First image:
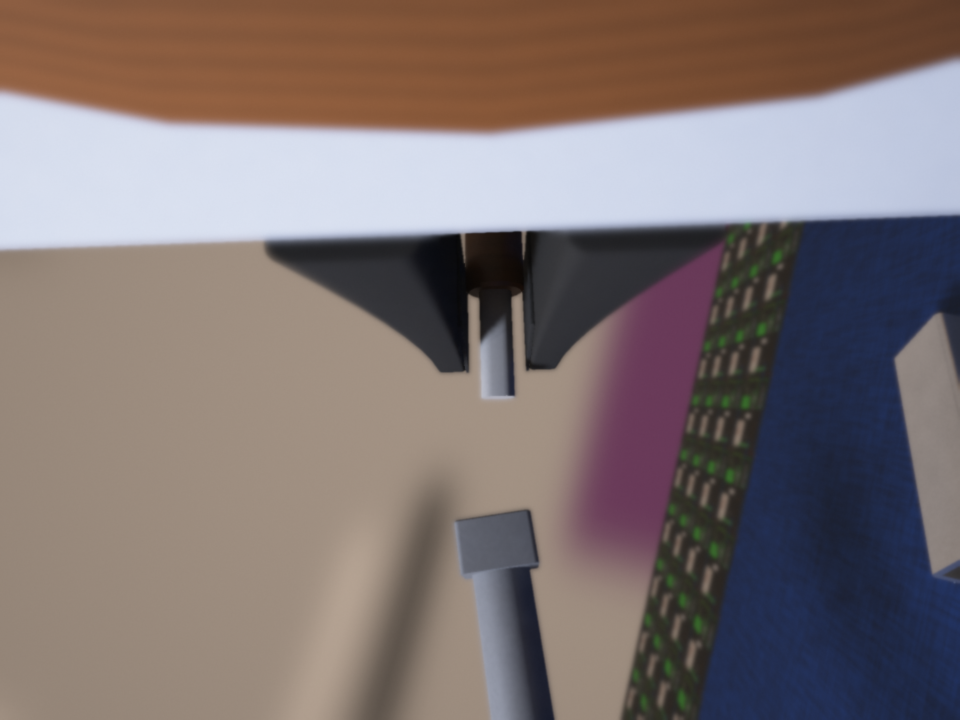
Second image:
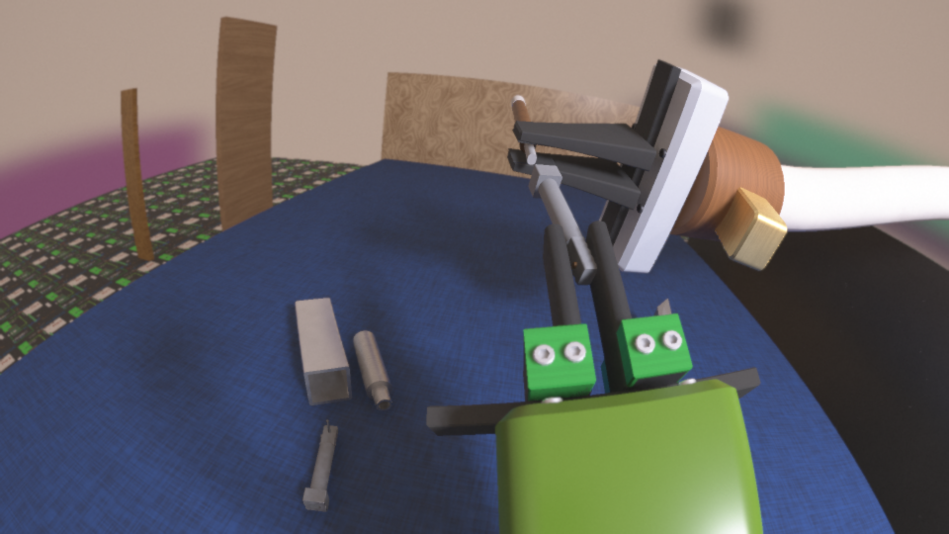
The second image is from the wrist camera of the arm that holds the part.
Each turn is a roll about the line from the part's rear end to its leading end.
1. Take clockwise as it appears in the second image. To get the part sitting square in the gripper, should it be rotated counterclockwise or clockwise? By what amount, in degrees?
14.8° counterclockwise

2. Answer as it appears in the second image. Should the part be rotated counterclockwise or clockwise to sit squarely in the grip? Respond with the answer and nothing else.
counterclockwise
